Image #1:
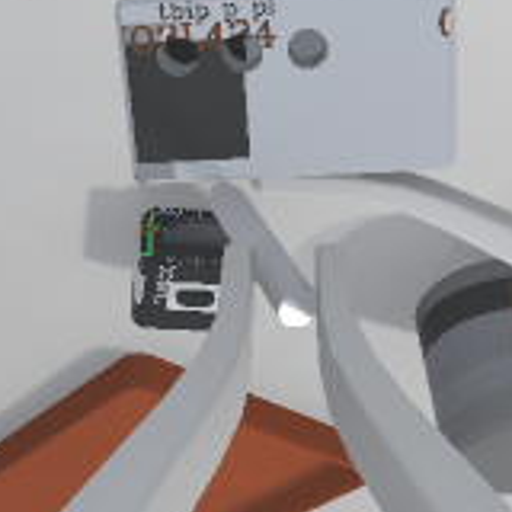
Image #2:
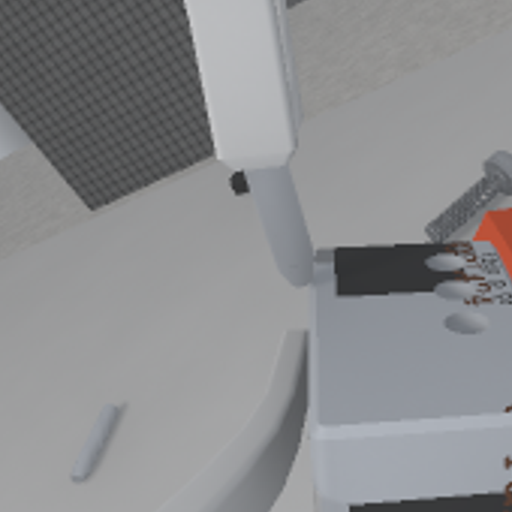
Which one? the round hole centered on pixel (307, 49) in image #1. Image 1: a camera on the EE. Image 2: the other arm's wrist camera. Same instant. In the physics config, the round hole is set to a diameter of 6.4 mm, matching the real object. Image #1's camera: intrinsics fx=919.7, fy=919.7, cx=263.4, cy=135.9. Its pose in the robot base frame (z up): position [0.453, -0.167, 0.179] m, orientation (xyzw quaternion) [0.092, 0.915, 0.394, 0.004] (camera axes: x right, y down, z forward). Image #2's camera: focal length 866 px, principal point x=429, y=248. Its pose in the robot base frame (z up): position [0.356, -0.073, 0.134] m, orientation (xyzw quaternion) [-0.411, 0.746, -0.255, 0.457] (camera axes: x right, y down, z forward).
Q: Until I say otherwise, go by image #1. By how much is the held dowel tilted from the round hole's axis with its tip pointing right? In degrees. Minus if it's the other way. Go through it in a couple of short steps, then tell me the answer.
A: Tip at x=221, y=191
30 mm back along its center line: x=289, y=293
If it were straight, that would be at x=205, y=273
The difference has a component of 85.9 px right
At about 7.54 px/mm, that's 85.9 / 7.54 = 11.4 mm
Its rear end leans asin(11.4 / 30) = 22° that way, so its tip points left
Answer: -22
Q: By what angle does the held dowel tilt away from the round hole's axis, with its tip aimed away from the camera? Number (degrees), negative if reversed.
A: -6
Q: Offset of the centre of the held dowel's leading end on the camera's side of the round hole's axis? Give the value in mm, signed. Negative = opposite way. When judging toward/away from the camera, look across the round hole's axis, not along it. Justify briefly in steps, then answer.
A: Image #1: tip at x=221, y=191, round hole at x=307, y=49
Image #2: tip at x=301, y=277, round hole at x=467, y=322
Let g be the gap along the axis, d the offset away from image #1's camera, and s the offset to the right in image #1
s ≈ -11.6 mm
In image #1 it looks 21.5 mm out along the axis: 0.21 g + 0.96 d + 0.19 s = 21.5
In image #2 it looks 6.2 mm out along the axis: 0.88 g - 0.01 d - 0.47 s = 6.2
Solving: g = 1.1 mm, d = 24.4 mm
Answer: -24.4
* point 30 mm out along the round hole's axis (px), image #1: x=312, y=100
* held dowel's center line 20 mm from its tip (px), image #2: x=268, y=175
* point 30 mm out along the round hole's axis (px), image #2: x=470, y=105
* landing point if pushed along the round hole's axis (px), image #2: x=301, y=284
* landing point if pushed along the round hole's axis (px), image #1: x=221, y=188
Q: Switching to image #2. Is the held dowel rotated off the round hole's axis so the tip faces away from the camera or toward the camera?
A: away
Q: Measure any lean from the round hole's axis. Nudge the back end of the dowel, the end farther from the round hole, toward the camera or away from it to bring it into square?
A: Away from it
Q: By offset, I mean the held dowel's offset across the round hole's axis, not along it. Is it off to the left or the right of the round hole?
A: left
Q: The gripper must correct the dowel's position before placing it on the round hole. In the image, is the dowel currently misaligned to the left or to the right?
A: To the left
